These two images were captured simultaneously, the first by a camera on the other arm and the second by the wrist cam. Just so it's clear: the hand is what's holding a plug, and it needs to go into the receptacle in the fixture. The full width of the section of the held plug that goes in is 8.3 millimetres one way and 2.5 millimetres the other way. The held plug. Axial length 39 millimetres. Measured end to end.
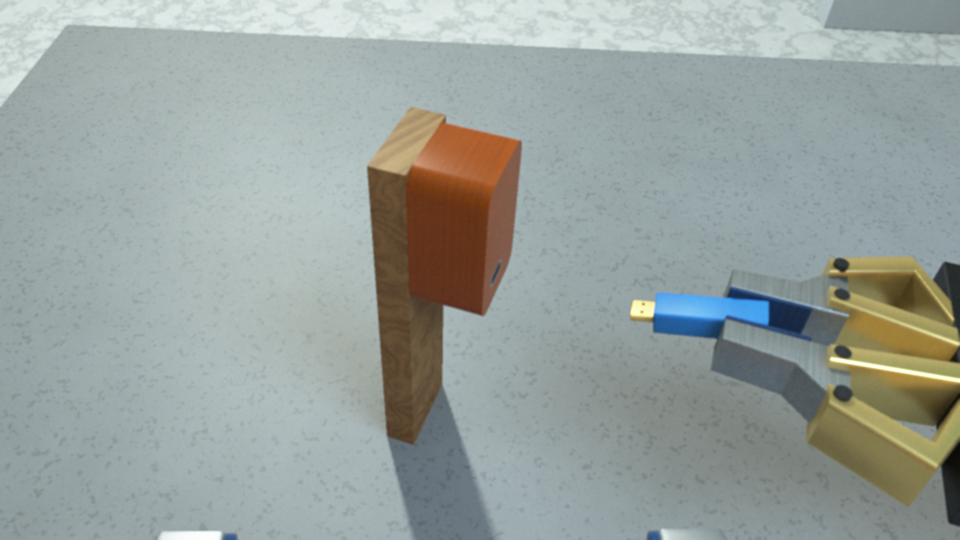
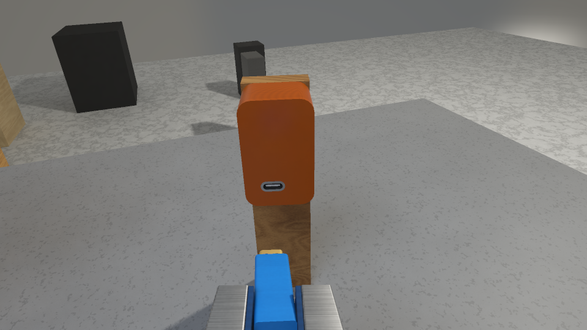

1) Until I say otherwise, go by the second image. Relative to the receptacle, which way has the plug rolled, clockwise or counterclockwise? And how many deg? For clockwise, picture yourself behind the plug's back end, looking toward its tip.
3° clockwise
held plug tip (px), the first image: (631, 310)
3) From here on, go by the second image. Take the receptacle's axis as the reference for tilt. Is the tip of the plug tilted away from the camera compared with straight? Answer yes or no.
yes
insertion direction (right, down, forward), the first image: [-0.94, -0.26, 0.21]
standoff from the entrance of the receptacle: 44.1 mm
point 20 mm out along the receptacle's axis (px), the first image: (556, 289)
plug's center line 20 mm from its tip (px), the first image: (698, 316)
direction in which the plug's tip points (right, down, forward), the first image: [-0.95, -0.08, 0.30]
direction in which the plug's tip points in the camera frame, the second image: [-0.08, -0.31, 0.95]
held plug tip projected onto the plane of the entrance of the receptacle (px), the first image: (495, 273)
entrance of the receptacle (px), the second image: (272, 186)
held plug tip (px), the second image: (270, 252)
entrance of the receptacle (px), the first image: (495, 273)
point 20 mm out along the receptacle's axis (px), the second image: (272, 212)
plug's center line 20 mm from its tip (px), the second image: (273, 287)
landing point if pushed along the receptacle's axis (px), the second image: (272, 186)
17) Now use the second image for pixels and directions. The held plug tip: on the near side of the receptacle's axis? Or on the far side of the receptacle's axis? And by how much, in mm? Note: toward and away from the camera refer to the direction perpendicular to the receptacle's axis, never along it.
0.0 mm
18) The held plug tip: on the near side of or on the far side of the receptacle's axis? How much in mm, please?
0.0 mm
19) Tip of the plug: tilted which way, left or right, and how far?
2° to the left
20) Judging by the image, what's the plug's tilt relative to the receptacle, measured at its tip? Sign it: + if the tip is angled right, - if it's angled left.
-2°
